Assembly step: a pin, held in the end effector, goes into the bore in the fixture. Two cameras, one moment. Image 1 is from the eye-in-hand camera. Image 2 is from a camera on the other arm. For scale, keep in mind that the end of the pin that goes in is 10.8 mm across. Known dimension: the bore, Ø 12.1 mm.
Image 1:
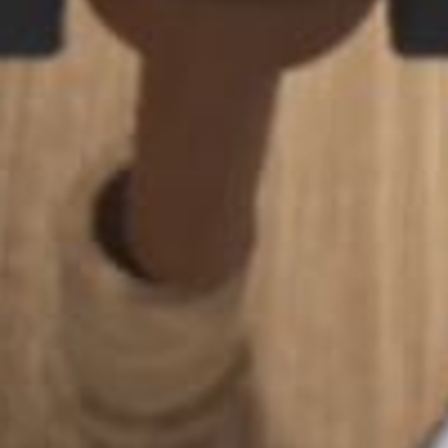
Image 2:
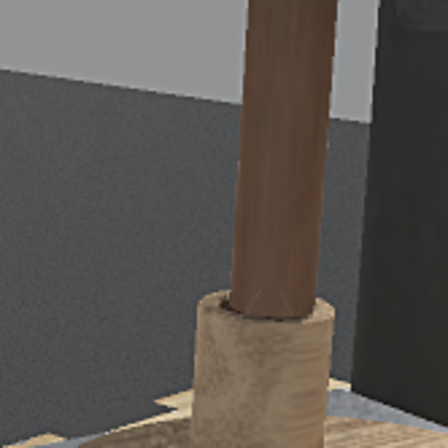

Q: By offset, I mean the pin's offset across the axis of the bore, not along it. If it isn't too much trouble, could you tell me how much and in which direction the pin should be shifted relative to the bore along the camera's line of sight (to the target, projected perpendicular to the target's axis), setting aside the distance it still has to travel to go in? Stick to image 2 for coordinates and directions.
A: 2.5 mm away from the camera
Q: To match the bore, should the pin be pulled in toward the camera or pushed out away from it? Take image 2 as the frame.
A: Pushed out
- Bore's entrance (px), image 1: (161, 217)
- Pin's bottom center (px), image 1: (187, 229)
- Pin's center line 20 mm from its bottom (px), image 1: (202, 122)
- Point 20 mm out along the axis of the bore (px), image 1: (173, 109)
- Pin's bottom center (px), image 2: (271, 306)
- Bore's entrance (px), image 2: (266, 304)
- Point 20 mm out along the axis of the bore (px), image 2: (276, 152)
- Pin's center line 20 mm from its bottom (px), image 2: (282, 153)
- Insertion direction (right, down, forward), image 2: [-0.01, 0.95, 0.30]
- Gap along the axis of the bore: 0.4 mm
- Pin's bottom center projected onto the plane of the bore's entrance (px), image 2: (271, 309)
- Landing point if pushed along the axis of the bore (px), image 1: (187, 231)
